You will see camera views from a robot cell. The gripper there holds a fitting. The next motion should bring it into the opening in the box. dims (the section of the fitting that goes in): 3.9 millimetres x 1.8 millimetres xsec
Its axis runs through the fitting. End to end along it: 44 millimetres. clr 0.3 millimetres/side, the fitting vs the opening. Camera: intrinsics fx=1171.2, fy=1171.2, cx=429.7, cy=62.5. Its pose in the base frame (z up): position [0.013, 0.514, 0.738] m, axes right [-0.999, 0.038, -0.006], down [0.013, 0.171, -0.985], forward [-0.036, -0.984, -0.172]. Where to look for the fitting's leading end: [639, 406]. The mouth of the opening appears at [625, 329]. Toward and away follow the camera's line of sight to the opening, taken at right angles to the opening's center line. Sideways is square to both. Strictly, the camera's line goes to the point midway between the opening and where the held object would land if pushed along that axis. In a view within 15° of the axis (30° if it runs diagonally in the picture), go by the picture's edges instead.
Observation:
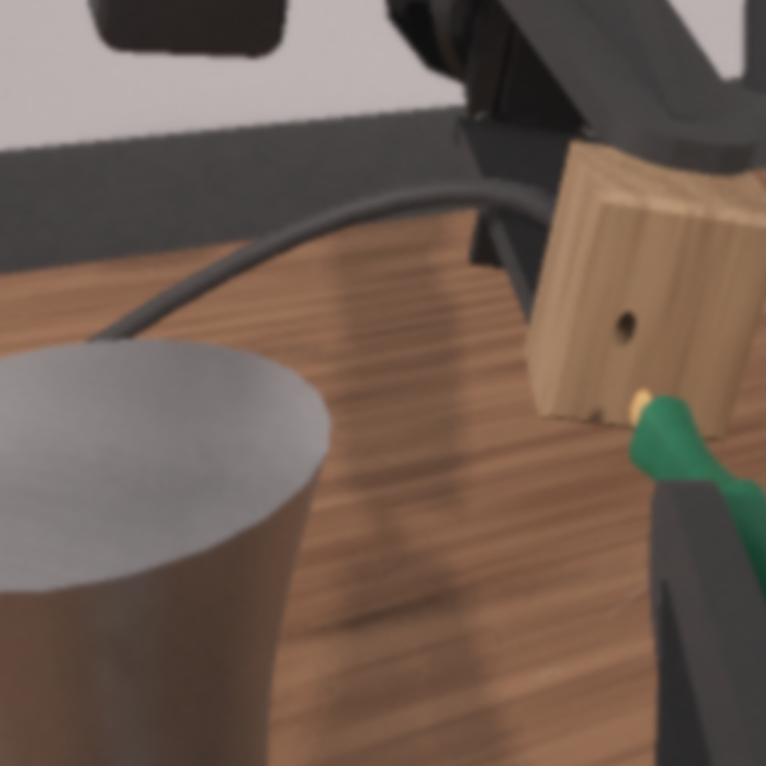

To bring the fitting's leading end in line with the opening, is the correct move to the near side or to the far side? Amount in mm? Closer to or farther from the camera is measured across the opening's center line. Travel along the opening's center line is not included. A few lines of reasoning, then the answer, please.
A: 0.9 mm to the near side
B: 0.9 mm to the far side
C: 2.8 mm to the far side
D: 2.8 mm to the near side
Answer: Tip at [639, 406], opening at [625, 329]
Gap along the axis ≈ 10.6 mm
Pushed straight in, it lands at [620, 354]
Its miss has a component of 21.6 px to the far side
Scale that way ≈ 7.81 px/mm
Offset = 21.6 / 7.81 = 2.8 mm
Answer: D
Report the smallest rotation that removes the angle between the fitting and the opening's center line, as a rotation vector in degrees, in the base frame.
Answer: [-4, -1, -9]
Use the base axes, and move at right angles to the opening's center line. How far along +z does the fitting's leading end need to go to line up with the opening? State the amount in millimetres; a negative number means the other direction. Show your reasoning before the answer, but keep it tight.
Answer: Move right ≈ 1.5 mm, along [-0.93, 0.04, 0.36]
Move to the far side ≈ -2.8 mm, along [-0.36, -0.10, -0.93]
z: 1.5 × 0.36 + -2.8 × -0.93 = 3.1 mm
Answer: +3.1
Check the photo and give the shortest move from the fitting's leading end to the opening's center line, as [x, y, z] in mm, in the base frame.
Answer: [-0.4, 0.3, 3.1]
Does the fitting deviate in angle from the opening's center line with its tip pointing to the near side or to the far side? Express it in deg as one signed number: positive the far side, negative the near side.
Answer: 0
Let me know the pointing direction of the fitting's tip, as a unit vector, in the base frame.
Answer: [0.15, -0.99, 0.04]
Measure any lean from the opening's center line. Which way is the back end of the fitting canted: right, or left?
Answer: It's canted right.
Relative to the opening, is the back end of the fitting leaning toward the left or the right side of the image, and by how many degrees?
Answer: Toward the right side, 10 degrees
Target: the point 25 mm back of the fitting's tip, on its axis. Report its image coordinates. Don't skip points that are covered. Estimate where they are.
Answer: [746, 551]
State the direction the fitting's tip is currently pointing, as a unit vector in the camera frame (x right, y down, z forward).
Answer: [-0.19, -0.21, 0.96]
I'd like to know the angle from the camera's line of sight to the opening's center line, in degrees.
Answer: 31°
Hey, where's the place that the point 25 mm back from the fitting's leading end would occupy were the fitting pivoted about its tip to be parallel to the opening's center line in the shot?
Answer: [701, 572]
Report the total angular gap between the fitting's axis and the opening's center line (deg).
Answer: 10°
